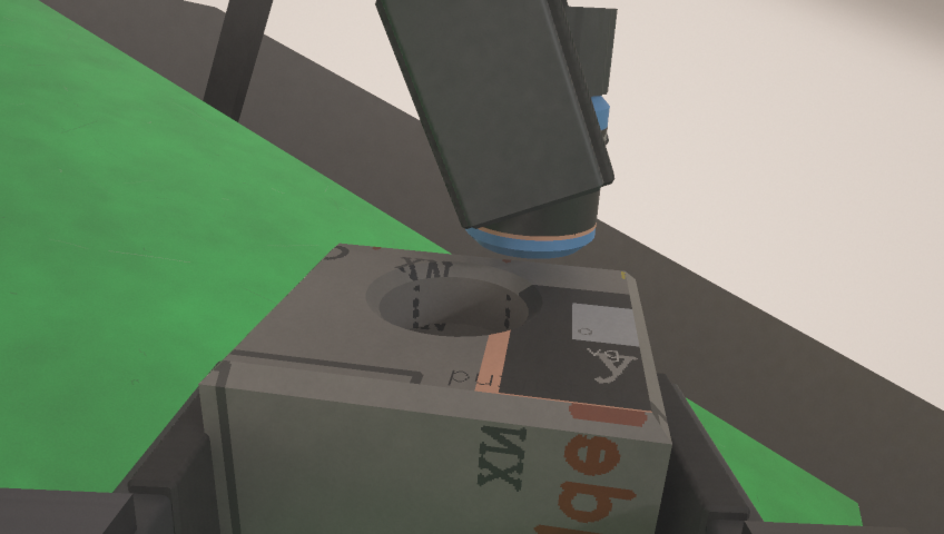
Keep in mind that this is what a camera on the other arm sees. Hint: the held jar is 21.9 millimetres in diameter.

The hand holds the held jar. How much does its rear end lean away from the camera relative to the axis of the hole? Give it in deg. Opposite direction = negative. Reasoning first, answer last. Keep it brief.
If it were straight, the held jar would be seen about 70° from end-on
It's seen about 71° from end-on
Its rear end leans 71 - 70 = 1° away from the camera, so its leading end points toward the camera
So: 1
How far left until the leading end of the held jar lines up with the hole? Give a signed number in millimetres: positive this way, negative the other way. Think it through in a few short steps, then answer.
Leading end at (528, 239), hole at (454, 294)
Gap along the axis ≈ 4.8 mm
Pushed straight in, it lands at (526, 265)
Its miss has a component of 69.3 px right
Scale that way ≈ 6.12 px/mm
Offset = 69.3 / 6.12 = 11.3 mm
So: 11.3
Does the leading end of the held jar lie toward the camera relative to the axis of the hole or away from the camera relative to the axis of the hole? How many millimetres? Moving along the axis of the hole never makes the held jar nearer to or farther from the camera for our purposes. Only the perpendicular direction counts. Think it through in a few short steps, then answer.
Leading end at (528, 239), hole at (454, 294)
Gap along the axis ≈ 4.8 mm
Pushed straight in, it lands at (526, 265)
Its miss has a component of 33.5 px away from the camera
Scale that way ≈ 2.41 px/mm
Offset = 33.5 / 2.41 = 13.9 mm
So: Away, 13.9 mm
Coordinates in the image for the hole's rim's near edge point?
(447, 329)
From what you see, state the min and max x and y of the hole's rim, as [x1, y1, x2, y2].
[379, 266, 529, 329]
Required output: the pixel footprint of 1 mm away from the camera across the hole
2.7
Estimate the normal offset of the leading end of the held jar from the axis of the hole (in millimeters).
17.9 mm
